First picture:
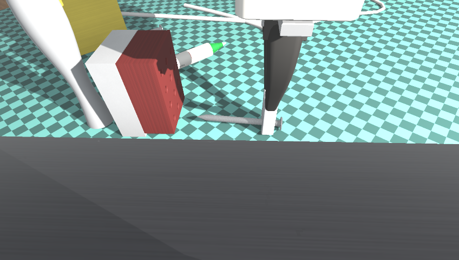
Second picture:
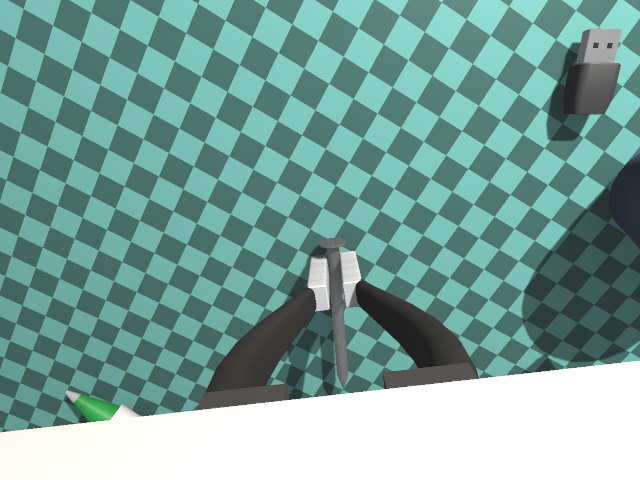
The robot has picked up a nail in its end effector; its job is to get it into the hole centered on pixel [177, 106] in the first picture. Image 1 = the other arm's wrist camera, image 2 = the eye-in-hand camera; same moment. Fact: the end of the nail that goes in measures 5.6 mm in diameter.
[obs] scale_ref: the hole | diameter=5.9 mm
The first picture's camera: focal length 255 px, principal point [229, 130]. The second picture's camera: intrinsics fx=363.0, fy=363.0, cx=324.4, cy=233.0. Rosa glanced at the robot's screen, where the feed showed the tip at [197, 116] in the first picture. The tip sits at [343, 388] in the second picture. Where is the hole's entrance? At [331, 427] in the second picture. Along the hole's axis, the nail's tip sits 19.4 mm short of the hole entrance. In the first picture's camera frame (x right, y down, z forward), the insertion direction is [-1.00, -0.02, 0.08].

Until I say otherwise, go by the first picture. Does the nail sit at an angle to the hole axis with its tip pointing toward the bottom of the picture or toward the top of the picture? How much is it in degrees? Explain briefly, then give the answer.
Tip at [197, 116]
50 mm back along its center line: [251, 121]
If it were straight, that would be at [251, 117]
The difference has a component of 3.7 px toward the bottom of the picture
At about 1.1 px/mm, that's 3.7 / 1.1 = 3.4 mm
Its back end leans asin(3.4 / 50) = 4° that way, so its tip points toward the top of the picture
Final answer: Up, 4°
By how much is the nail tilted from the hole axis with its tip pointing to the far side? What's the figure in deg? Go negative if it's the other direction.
1
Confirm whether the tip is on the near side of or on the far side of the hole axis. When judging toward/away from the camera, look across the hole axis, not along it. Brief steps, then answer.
The first picture: tip at [197, 116], hole at [177, 106]
The second picture: tip at [343, 388], hole at [331, 427]
Let g be the gap along the axis, d the offset away from the first picture's camera, and s the offset downward in the first picture
s ≈ 9.4 mm
In the first picture it looks 17.7 mm out along the axis: 0.96 g + 0.27 d - 0.01 s = 17.7
In the second picture it looks 9.2 mm across the axis (right is positive): -0.65 d + 0.76 s = 9.2
Solving: g = 19.4 mm, d = -3.2 mm
Final answer: Near side
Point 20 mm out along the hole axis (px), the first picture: [198, 106]
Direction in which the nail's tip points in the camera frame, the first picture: [-0.99, -0.09, 0.09]
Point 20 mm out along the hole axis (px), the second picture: [326, 395]
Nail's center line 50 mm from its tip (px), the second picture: [336, 297]
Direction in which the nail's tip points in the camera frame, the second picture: [0.08, 0.96, 0.26]
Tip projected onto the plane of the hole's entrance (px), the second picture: [348, 418]
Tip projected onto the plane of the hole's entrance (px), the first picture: [177, 116]
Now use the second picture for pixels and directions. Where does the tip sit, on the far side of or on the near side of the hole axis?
Far side
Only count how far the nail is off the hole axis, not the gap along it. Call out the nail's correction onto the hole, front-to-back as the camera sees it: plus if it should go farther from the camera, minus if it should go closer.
-4.0 mm
